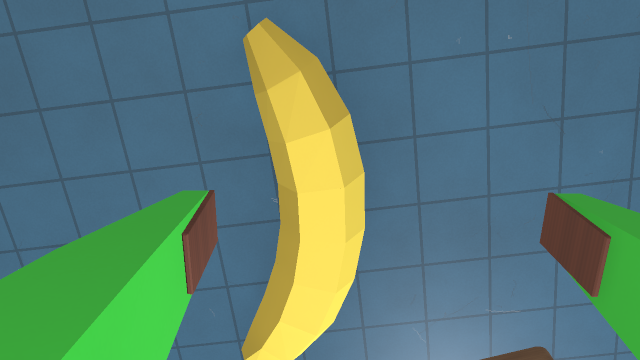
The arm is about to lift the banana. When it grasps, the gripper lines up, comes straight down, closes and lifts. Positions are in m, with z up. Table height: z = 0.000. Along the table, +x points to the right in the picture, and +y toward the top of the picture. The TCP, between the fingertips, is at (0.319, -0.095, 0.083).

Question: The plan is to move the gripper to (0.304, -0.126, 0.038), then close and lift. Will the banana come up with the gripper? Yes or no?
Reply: No

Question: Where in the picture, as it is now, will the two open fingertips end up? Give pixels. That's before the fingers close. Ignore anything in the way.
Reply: (207, 244) and (437, 246)

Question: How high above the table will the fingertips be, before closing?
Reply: 0.038 m

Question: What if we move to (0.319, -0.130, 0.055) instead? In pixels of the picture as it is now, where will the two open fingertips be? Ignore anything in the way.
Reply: (240, 277) and (491, 279)

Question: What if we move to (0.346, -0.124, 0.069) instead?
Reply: (321, 284) and (599, 286)

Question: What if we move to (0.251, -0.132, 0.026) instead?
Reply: (83, 243) and (298, 245)

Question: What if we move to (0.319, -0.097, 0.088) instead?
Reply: (213, 229) and (550, 232)

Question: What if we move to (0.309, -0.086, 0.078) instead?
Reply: (181, 176) and (504, 179)

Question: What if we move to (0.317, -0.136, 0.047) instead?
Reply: (241, 279) and (479, 281)

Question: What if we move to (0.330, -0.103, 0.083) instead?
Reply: (261, 242) and (582, 244)

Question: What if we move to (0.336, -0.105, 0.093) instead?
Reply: (280, 268) and (623, 270)
